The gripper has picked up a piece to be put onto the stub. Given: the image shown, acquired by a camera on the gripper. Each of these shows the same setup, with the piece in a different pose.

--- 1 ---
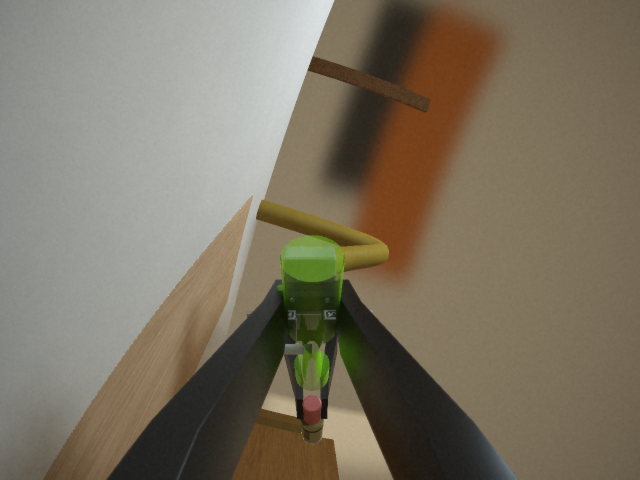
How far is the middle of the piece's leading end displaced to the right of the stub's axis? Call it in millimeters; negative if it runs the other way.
0
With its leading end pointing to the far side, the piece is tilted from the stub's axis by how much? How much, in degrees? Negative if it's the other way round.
0
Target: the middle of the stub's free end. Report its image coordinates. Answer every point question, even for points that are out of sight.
(312, 403)
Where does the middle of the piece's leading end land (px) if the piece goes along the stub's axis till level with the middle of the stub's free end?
(312, 403)
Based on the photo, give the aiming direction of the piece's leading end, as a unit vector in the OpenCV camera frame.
[-0.02, 0.73, 0.68]
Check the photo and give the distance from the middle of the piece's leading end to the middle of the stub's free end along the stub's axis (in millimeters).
47 mm

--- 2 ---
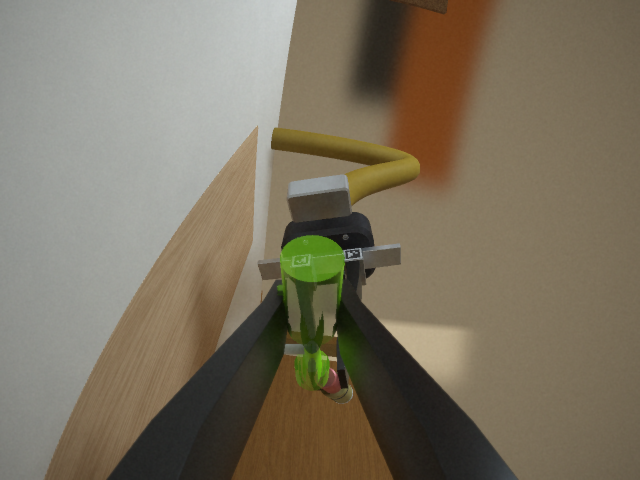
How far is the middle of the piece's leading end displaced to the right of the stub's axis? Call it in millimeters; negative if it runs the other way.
-6
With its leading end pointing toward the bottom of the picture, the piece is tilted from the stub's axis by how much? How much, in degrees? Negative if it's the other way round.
15
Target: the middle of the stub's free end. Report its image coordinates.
(325, 377)
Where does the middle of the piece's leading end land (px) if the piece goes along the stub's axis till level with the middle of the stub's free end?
(315, 378)
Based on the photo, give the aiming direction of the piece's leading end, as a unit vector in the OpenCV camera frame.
[-0.02, 0.73, 0.68]
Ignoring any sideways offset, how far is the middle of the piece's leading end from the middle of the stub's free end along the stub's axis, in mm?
Can't tell exactly when looking along the axis: roughly 1 to 21 mm. A look from the side would settle it.

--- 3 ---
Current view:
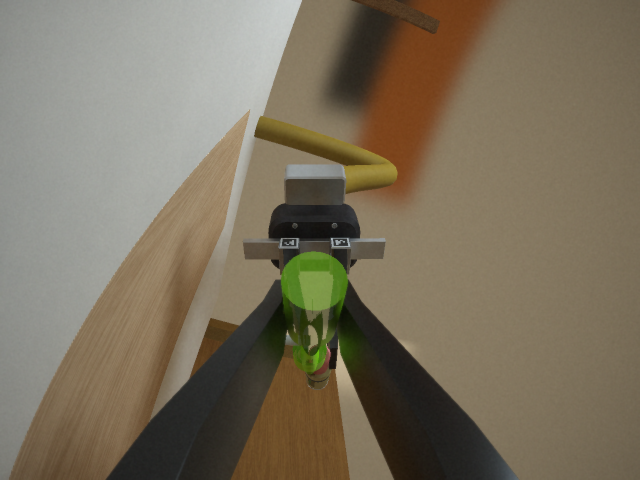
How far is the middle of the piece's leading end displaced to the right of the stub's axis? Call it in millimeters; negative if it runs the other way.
-6
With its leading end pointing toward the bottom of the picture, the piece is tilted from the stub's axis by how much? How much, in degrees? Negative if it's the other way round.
2
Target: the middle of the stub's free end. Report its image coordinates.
(319, 354)
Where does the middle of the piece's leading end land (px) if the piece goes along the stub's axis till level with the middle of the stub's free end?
(309, 357)
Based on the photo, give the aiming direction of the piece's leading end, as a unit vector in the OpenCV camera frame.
[-0.05, 0.57, 0.82]
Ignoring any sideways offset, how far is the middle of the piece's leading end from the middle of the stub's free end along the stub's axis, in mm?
Can't tell exactly when looking along the axis: roughly 0 to 13 mm. A look from the side would settle it.

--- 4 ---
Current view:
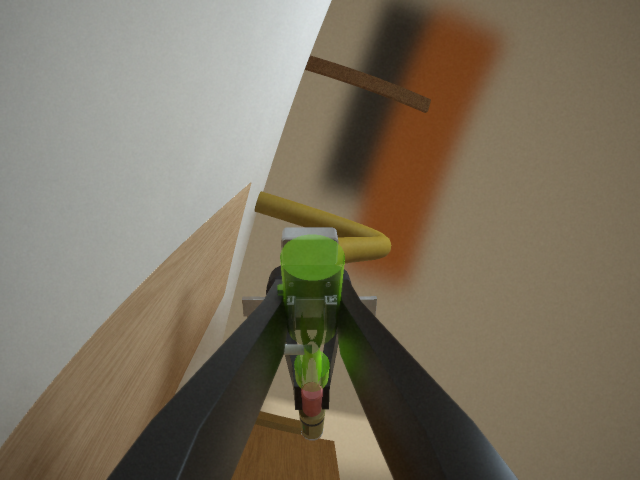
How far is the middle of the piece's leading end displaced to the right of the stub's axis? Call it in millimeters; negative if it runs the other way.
0
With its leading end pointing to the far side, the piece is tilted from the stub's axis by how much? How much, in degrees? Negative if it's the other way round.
0
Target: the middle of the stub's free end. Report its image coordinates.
(311, 390)
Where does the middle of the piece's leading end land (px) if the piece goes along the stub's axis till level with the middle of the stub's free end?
(311, 390)
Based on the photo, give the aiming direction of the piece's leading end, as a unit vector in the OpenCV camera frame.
[-0.02, 0.74, 0.67]
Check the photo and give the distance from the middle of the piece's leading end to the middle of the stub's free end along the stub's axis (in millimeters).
20 mm

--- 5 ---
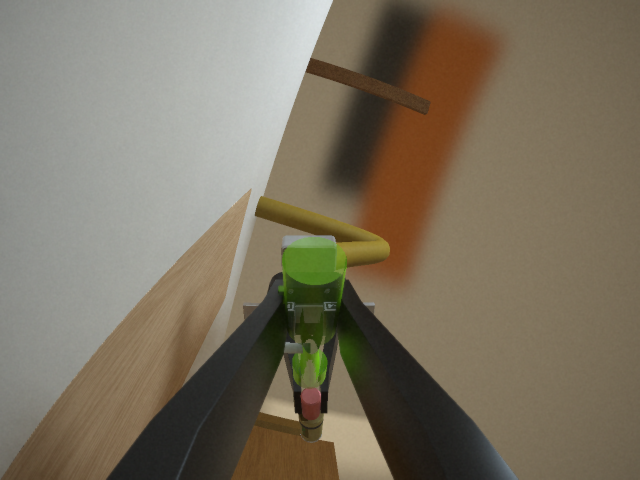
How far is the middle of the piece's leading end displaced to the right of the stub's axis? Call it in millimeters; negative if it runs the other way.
-1
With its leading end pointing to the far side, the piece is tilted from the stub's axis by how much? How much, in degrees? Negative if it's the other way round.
2
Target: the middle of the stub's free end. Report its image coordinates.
(310, 395)
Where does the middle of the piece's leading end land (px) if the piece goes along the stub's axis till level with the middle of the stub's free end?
(309, 393)
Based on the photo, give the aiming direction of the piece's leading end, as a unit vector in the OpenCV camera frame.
[-0.04, 0.72, 0.70]
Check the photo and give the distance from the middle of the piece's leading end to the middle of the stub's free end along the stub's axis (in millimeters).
29 mm
